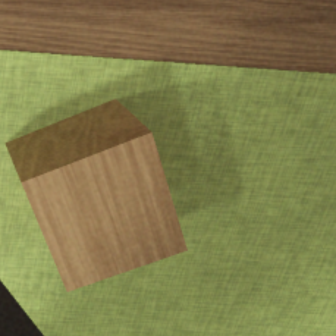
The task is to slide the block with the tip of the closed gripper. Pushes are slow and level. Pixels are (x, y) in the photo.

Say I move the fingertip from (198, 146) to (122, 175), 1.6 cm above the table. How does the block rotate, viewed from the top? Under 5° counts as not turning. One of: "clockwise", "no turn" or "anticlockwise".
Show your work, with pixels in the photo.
In the photo, it goes mostly left.
The center of mass is at (91, 194). Projected to the push's height, it's at (87, 188).
The push's line passes through the center of mass.
Pushing left, through the center of mass, slides it with almost no turn.
Answer: no turn
